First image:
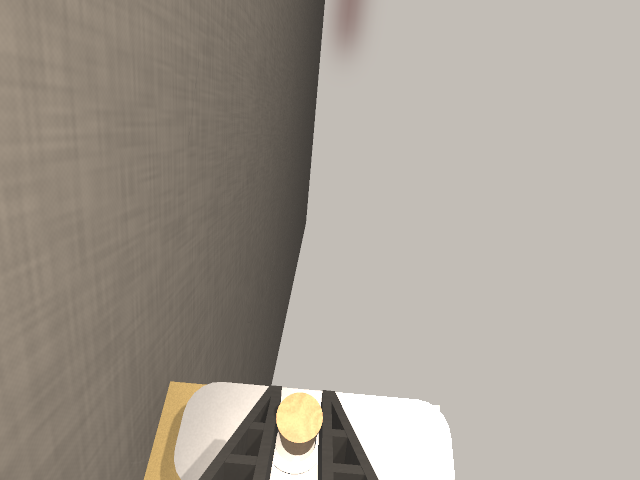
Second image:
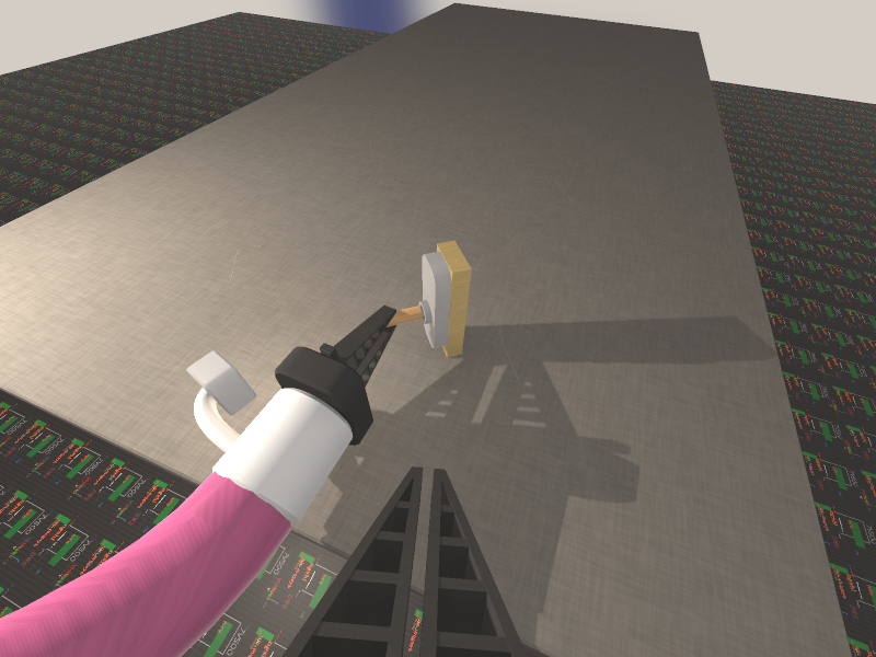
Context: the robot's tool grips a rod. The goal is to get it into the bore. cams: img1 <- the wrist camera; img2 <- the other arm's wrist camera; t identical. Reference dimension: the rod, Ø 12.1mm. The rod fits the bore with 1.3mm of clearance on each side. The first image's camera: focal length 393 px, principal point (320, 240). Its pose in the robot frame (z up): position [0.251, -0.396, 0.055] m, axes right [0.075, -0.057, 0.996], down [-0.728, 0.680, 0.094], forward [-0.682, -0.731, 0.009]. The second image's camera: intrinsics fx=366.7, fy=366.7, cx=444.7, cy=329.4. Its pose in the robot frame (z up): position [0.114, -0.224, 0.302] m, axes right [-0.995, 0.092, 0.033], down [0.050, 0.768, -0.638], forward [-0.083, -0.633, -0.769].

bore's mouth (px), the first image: (295, 438)
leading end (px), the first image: (297, 435)
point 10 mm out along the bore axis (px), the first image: (295, 435)
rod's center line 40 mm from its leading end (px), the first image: (299, 417)
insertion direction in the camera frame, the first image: [-0.06, 0.54, 0.84]
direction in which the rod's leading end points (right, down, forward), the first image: [-0.06, 0.54, 0.84]
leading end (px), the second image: (420, 312)
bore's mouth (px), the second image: (422, 312)
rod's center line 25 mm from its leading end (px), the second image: (393, 318)
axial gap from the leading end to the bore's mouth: 1.6 mm
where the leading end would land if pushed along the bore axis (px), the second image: (422, 311)
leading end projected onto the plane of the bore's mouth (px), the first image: (297, 436)

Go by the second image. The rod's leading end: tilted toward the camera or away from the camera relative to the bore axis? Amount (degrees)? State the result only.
0°
